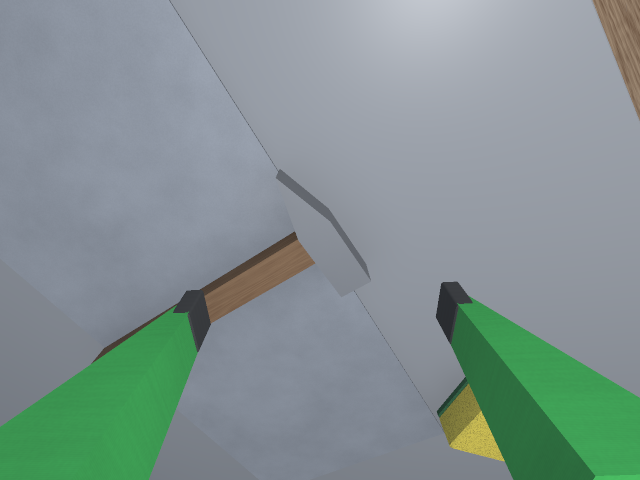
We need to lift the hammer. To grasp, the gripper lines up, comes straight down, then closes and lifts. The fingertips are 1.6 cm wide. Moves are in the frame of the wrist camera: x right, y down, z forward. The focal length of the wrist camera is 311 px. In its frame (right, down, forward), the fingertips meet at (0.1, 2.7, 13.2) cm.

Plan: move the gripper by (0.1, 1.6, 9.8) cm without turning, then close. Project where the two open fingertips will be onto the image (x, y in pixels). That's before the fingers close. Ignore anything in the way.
(257, 300) and (389, 296)

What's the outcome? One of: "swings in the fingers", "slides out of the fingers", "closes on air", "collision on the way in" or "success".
collision on the way in
